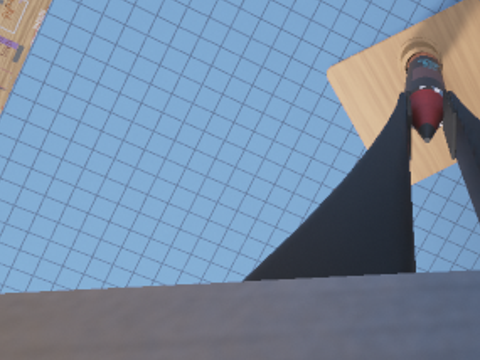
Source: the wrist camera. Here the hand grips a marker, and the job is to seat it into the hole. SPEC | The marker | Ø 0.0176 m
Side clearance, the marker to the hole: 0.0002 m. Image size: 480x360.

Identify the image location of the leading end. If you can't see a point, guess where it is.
(424, 68)
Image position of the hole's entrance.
(421, 67)
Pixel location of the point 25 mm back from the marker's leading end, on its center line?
(424, 78)
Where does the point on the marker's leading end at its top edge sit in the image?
(424, 53)
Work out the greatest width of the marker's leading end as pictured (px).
29 px
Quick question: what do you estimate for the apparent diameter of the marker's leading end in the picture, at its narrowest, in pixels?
28 px
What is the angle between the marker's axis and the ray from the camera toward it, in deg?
12°
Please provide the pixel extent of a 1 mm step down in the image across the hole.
1.8
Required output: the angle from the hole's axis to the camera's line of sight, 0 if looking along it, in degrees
12°
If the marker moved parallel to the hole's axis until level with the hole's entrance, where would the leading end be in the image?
(423, 67)
